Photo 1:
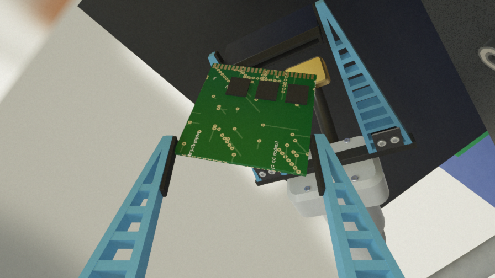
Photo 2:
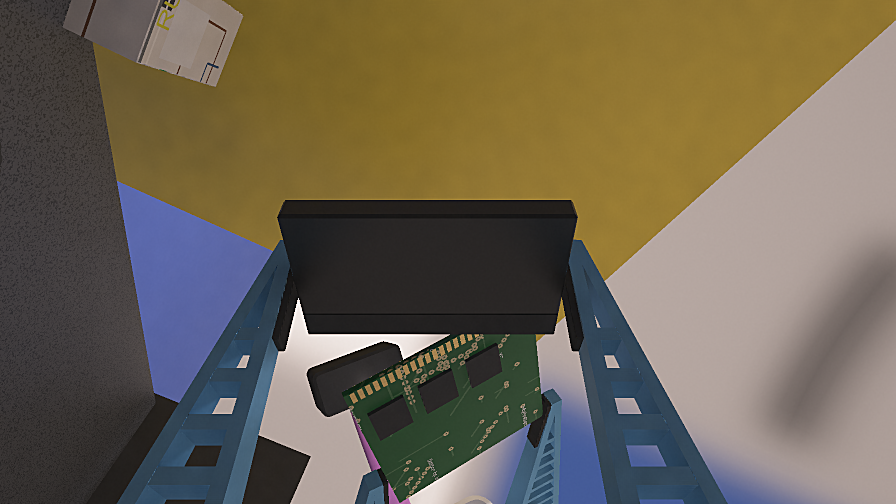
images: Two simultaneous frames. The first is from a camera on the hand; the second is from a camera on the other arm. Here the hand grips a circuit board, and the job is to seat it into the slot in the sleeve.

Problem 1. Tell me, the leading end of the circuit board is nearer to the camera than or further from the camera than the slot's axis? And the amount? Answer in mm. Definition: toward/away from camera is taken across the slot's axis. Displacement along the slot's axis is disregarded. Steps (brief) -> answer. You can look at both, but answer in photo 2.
Photo 2: leading end at x=441, y=341, slot at x=431, y=326
Photo 1: leading end at x=263, y=69, slot at x=268, y=61
Let g be the gap along the axis, d the offset away from photo 2's camera, and s the offset to the right in photo 2
s ≈ 2.3 mm
In photo 2 it looks 3.9 mm out along the axis: 0.66 g - 0.75 d + 0.01 s = 3.9
In photo 1 it looks -2.4 mm across the axis (right is positive): -0.42 d - 0.91 s = -2.4
Solving: g = 6.7 mm, d = 0.7 mm
Answer: further, 0.7 mm

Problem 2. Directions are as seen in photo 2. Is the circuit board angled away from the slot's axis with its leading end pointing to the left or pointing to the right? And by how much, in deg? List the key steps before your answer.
Leading end at x=441, y=341
50 mm back along its center line: x=469, y=443
If it were straight, that would be at x=442, y=445
The difference has a component of 27.3 px to the right
At about 3.21 px/mm, that's 27.3 / 3.21 = 8.5 mm
Its tail end leans asin(8.5 / 50) = 10° that way, so its leading end points to the left
Answer: left, 10°

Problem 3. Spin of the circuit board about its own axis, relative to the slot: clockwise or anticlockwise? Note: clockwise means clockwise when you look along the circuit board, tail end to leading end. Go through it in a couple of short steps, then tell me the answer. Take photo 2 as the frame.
Across its leading end, its midline runs from x=344, y=393 to x=528, y=295
Matched to the slot, that would run from x=340, y=352 to x=546, y=329
So it's rolled about 28° clockwise
Answer: clockwise

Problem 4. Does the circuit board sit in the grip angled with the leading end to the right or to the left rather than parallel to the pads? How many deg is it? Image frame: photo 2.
left, 12°

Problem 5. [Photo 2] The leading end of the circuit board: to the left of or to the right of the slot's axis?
right

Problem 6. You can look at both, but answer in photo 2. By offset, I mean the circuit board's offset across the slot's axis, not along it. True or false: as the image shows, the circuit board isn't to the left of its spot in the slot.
True

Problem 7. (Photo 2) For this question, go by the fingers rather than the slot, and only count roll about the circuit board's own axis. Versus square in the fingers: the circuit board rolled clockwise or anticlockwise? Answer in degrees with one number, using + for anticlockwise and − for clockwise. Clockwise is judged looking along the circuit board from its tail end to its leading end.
1
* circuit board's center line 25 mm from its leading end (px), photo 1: x=253, y=104
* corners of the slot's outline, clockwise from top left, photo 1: x=223, y=79, x=317, y=37, x=319, y=42, x=226, y=82
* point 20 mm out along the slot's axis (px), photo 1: x=268, y=85
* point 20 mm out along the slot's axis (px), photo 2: x=433, y=376
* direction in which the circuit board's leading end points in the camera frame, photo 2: [-0.17, -0.75, -0.64]
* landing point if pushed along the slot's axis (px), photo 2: x=441, y=323
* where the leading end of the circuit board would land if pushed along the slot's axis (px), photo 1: x=263, y=62

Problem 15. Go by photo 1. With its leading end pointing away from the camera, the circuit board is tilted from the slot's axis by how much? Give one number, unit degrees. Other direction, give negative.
-4

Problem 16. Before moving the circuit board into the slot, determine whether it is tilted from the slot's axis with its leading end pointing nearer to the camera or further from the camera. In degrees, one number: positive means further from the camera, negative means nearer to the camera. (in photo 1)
-4
